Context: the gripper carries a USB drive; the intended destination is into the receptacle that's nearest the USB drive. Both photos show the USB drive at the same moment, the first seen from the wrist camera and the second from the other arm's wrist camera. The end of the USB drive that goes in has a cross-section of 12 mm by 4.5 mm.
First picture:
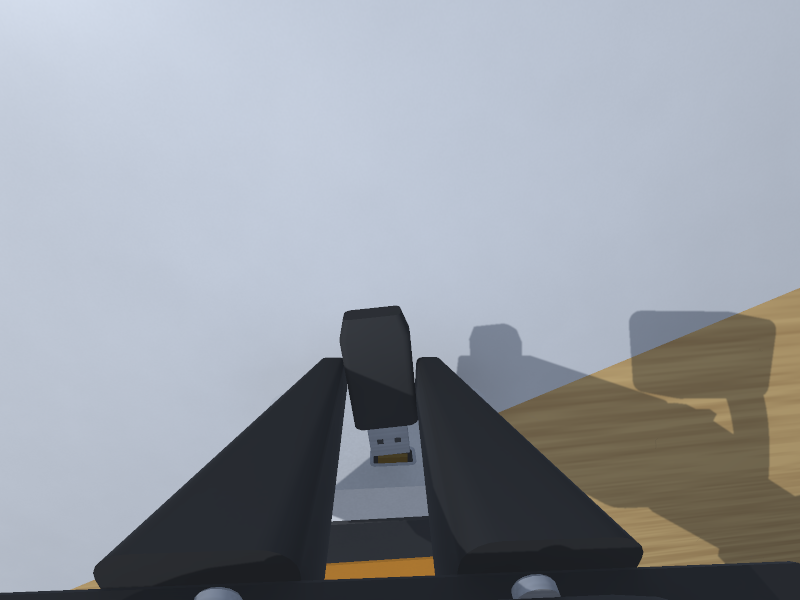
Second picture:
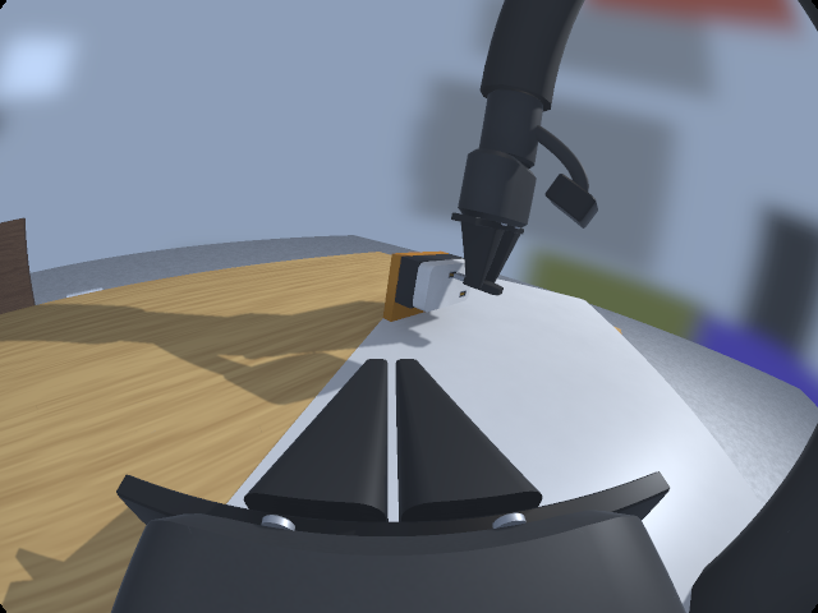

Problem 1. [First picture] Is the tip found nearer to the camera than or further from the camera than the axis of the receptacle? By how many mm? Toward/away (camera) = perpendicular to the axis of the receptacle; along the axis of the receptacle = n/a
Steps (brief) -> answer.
The first picture: tip at (390, 449), receptacle at (392, 456)
The second picture: tip at (455, 275), receptacle at (452, 274)
Let g be the gap along the axis, d the offset away from the first picture's camera, and s the offset to the right in the first picture
s ≈ -0.7 mm
In the first picture it looks 2.0 mm out along the axis: 0.65 g + 0.76 d = 2.0
In the second picture it looks -0.5 mm across the axis (down is positive): 0.99 d + 0.17 s = -0.5
Solving: g = 3.5 mm, d = -0.4 mm
Answer: 0.4 mm nearer
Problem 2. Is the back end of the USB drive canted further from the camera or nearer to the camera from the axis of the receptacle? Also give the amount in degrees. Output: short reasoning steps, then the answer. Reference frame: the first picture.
If it were straight, the USB drive would be seen about 42° from end-on
It's seen about 45° from end-on
Its back end leans 45 - 42 = 3° further from the camera, so its tip points nearer to the camera
Answer: 3° further
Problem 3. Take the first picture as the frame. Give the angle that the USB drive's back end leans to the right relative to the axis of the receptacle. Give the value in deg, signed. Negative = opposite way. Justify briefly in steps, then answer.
Tip at (390, 449)
30 mm back along its center line: (379, 368)
If it were straight, that would be at (392, 370)
The difference has a component of 13.0 px to the left
At about 3.58 px/mm, that's 13.0 / 3.58 = 3.6 mm
Its back end leans asin(3.6 / 30) = 7° that way, so its tip points to the right
Answer: -7
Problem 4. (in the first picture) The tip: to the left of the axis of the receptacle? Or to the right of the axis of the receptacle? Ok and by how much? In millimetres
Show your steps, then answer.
Tip at (390, 449), receptacle at (392, 456)
Gap along the axis ≈ 3.5 mm
Pushed straight in, it lands at (390, 457)
Its miss has a component of 2.2 px to the left
Scale that way ≈ 3.13 px/mm
Offset = 2.2 / 3.13 = 0.7 mm
Answer: 0.7 mm left
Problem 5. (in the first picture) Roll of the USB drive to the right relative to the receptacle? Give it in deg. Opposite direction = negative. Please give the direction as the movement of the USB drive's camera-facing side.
-1
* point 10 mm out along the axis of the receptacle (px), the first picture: (393, 433)
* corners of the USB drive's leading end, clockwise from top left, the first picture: (372, 445), (409, 441), (410, 452), (371, 457)
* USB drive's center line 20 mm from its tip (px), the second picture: (474, 281)
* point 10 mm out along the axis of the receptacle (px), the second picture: (461, 277)
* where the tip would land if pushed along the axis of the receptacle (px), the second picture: (452, 274)
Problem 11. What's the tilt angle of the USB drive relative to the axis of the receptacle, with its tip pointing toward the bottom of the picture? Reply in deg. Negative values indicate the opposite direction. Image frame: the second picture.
-1
